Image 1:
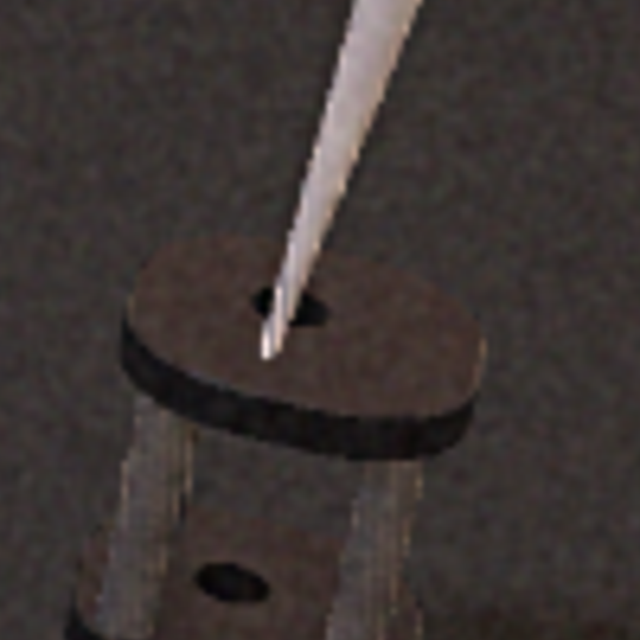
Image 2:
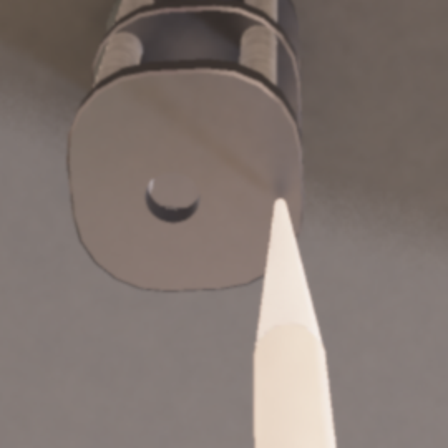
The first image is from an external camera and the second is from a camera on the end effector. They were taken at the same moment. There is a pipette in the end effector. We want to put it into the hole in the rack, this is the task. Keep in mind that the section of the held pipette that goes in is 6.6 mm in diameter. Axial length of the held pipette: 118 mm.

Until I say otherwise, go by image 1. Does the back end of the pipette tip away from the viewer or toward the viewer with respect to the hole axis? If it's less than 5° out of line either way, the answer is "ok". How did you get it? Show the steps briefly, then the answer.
If it were straight, the pipette would be seen about 63° from end-on
It's seen about 62° from end-on
Its back end leans 63 - 62 = 1° toward the viewer, so its tip points away from the viewer
Answer: ok
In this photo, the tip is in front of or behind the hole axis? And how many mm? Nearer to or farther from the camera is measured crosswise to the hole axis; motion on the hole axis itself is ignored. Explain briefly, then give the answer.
Image 1: tip at (267, 354), hole at (290, 307)
Image 2: tip at (280, 204), hole at (172, 197)
Let g be the gap along the axis, d the offset away from image 1's camera, and s the offset to the right in image 1
s ≈ -1.1 mm
In image 1 it looks -4.3 mm out along the axis: 0.9 g + 0.44 d = -4.3
In image 2 it looks 13.7 mm across the axis (right is positive): -0.97 d - 0.25 s = 13.7
Solving: g = 2.0 mm, d = -13.8 mm
Answer: In front, 13.8 mm
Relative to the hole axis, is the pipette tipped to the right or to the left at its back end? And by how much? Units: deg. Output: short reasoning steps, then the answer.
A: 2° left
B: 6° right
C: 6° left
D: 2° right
Tip at (267, 354)
20 mm back along its center line: (336, 151)
If it were straight, that would be at (311, 141)
The difference has a component of 26.3 px to the right
At about 12.36 px/mm, that's 26.3 / 12.36 = 2.1 mm
Its back end leans asin(2.1 / 20) = 6° that way, so its tip points to the left
Answer: B
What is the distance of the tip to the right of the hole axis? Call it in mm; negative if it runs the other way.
-1.1
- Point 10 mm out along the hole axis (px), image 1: (311, 205)
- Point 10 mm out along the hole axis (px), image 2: (167, 229)
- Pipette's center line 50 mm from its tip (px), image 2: (289, 349)
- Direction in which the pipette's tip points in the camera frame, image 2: [0.00, -0.30, 0.95]
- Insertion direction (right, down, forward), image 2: [0.02, -0.40, 0.92]
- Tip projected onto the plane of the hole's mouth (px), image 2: (280, 198)
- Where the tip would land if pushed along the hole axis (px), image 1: (262, 375)
